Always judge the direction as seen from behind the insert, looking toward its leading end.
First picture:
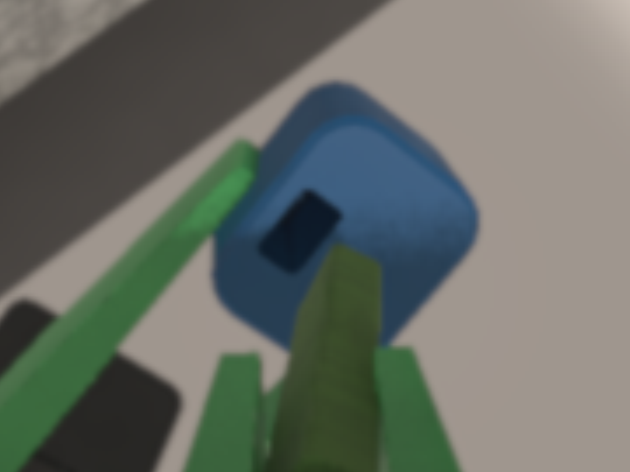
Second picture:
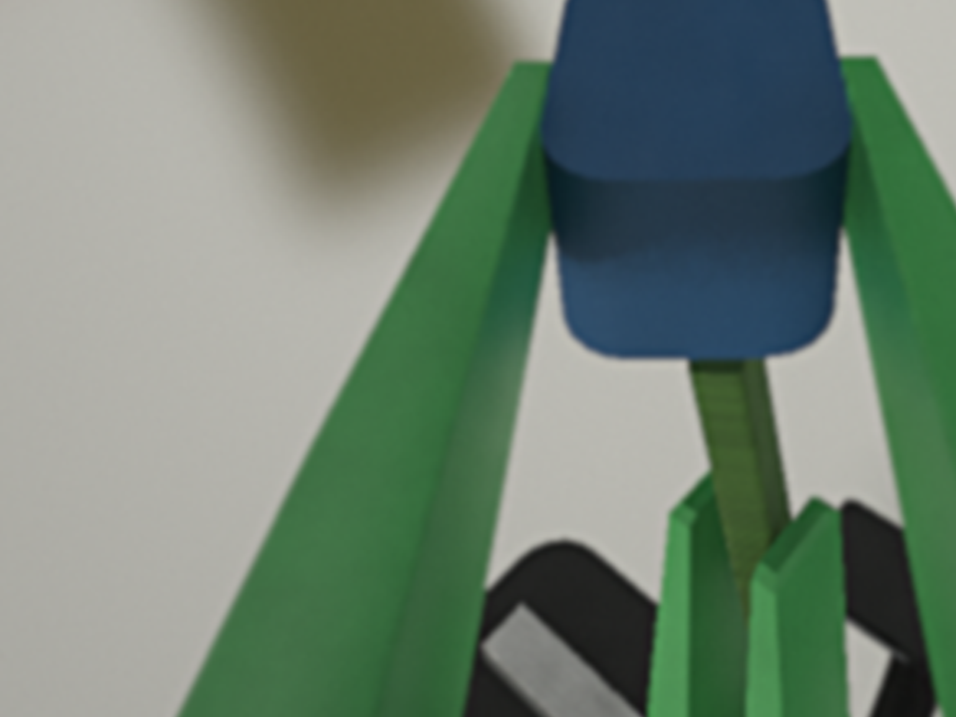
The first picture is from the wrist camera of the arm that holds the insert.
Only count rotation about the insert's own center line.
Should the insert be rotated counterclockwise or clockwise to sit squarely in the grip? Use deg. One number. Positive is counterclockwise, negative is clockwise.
28
